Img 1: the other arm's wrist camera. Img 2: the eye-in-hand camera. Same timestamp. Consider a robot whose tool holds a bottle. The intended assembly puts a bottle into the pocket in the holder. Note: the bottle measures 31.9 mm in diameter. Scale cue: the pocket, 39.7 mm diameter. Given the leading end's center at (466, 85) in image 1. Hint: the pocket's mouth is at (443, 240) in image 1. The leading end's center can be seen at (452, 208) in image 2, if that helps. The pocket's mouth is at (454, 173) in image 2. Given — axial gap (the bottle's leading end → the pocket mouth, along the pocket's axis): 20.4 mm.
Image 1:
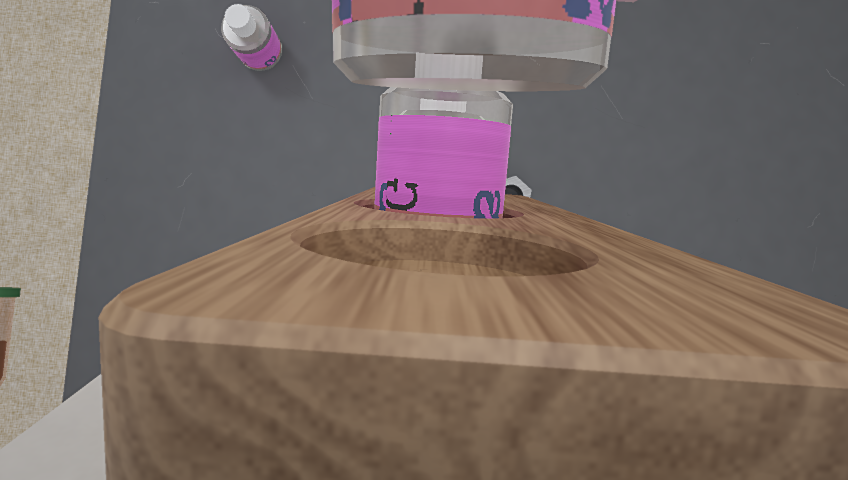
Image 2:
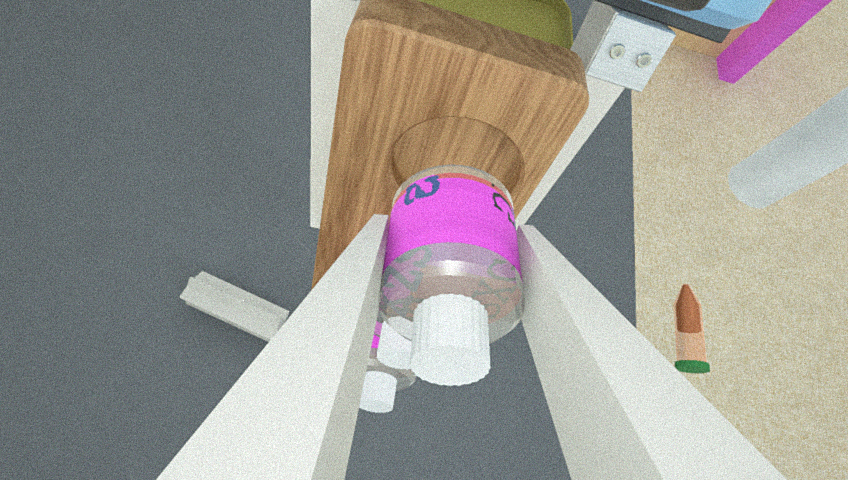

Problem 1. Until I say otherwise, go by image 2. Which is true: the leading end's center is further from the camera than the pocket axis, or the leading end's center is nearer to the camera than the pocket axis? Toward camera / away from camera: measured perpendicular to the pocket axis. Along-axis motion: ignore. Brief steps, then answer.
Image 2: leading end at (452, 208), pocket at (454, 173)
Image 1: leading end at (466, 85), pocket at (443, 240)
Let g be the gap along the axis, d the offset away from image 2's camera, and s the offset to the right in image 2
s ≈ 0.3 mm
In image 2 it looks 9.3 mm out along the axis: 0.69 g + 0.73 d = 9.3
In image 1 it looks 19.1 mm out along the axis: 0.99 g + 0.15 d - 0.04 s = 19.1
Solving: g = 20.3 mm, d = -6.4 mm
=> Nearer

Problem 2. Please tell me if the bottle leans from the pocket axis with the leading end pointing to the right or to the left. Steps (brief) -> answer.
Leading end at (452, 208)
30 mm back along its center line: (450, 298)
If it were straight, that would be at (442, 305)
The difference has a component of 8.0 px to the right
At about 4.44 px/mm, that's 8.0 / 4.44 = 1.8 mm
Its rear end leans asin(1.8 / 30) = 3° that way, so its leading end points to the left
=> Left

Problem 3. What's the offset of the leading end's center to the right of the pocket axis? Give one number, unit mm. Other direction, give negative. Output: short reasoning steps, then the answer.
Leading end at (452, 208), pocket at (454, 173)
Gap along the axis ≈ 20.4 mm
Pushed straight in, it lands at (457, 157)
Its miss has a component of 1.0 px to the right
Scale that way ≈ 3.34 px/mm
Offset = 1.0 / 3.34 = 0.3 mm
=> 0.3

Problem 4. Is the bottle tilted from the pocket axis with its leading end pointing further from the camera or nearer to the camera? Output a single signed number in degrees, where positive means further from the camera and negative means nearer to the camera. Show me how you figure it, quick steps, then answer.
If it were straight, the bottle would be seen about 48° from end-on
It's seen about 42° from end-on
Its rear end leans 48 - 42 = 6° nearer to the camera, so its leading end points further from the camera
=> 6

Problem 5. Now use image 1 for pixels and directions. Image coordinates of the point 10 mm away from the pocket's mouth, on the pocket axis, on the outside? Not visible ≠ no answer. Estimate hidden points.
(448, 169)

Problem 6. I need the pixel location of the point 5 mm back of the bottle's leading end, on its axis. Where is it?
(468, 42)

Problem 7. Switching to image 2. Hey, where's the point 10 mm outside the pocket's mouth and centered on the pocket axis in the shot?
(452, 197)

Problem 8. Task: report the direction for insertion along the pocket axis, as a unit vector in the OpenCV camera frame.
[0.11, -0.78, 0.62]

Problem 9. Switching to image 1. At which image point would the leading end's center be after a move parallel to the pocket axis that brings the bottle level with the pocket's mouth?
(453, 248)

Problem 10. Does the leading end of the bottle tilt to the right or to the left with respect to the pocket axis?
Right

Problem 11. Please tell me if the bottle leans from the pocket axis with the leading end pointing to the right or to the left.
Right

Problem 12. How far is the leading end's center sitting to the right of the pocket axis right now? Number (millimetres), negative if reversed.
1.5

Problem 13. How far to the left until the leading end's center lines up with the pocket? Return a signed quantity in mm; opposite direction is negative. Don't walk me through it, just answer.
1.5

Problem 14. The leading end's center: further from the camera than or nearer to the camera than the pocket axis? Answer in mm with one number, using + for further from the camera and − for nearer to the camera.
-6.4

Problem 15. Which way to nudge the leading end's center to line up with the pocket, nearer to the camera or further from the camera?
Further
